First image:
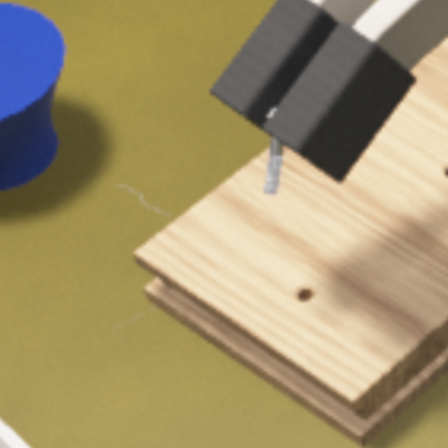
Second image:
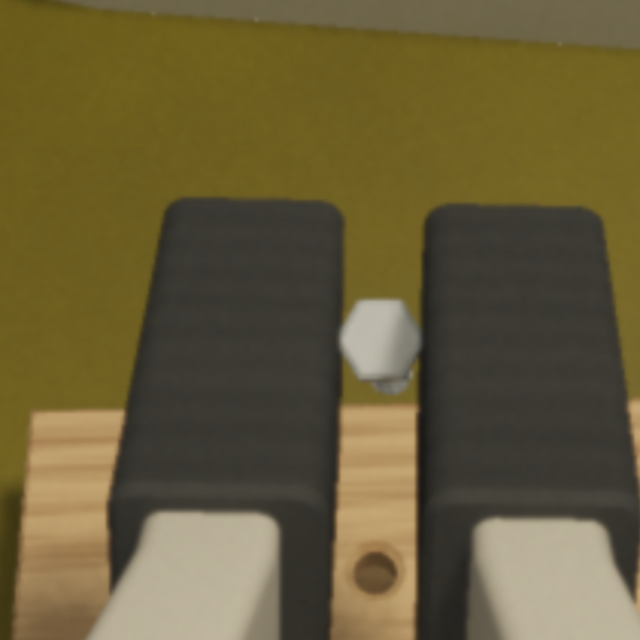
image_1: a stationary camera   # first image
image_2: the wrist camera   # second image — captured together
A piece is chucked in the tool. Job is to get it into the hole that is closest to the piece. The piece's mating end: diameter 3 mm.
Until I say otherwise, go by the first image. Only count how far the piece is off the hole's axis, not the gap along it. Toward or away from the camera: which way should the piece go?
Away from the camera
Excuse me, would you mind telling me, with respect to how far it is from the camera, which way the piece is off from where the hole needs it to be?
Too near the camera
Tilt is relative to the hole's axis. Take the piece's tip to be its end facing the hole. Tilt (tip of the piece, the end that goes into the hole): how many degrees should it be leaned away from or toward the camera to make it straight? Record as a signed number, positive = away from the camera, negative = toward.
8°
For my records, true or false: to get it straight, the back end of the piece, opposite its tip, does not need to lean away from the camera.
True
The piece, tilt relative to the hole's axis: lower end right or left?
left
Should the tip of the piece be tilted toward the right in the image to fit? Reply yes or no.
yes
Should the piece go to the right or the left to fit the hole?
It should go to the right.
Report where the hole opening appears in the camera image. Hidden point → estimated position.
(304, 293)
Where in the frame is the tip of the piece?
(270, 192)
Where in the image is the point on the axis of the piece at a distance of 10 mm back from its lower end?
(276, 152)
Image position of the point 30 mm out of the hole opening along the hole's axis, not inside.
(283, 198)
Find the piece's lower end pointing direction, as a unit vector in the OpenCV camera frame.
[-0.24, 0.82, 0.53]
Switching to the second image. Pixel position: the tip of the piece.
(390, 373)
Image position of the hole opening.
(375, 570)
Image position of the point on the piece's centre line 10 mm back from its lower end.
(385, 356)
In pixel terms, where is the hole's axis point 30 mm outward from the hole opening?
(379, 423)
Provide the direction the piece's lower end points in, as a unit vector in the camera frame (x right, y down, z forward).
[0.01, 0.30, 0.95]
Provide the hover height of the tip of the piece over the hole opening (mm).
33.4
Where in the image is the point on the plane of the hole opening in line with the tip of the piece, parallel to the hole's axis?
(383, 543)
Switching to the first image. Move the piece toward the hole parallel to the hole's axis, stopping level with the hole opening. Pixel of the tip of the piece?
(294, 297)
